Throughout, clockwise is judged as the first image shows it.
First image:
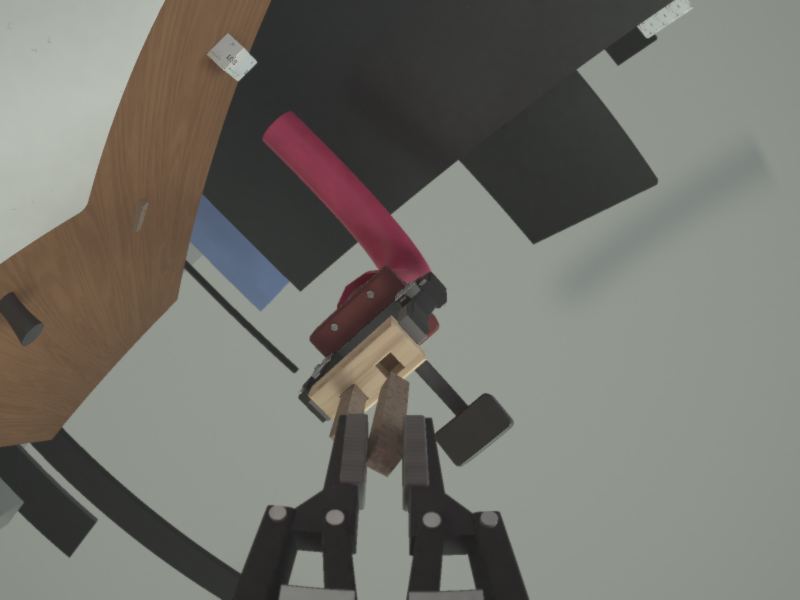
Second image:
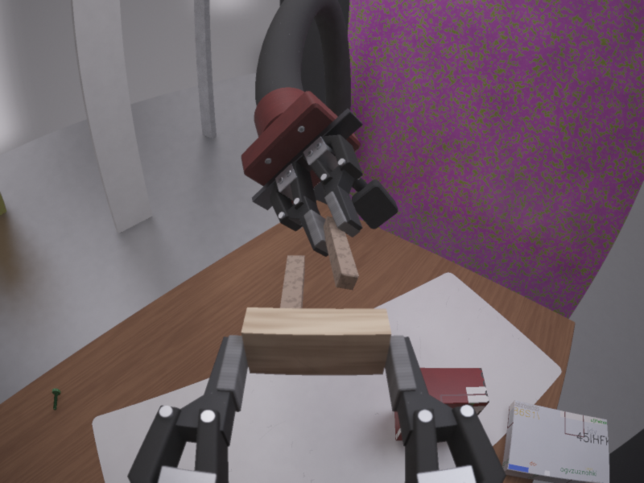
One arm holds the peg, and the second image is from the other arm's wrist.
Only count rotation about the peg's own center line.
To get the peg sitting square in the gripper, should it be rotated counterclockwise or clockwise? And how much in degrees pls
29° counterclockwise
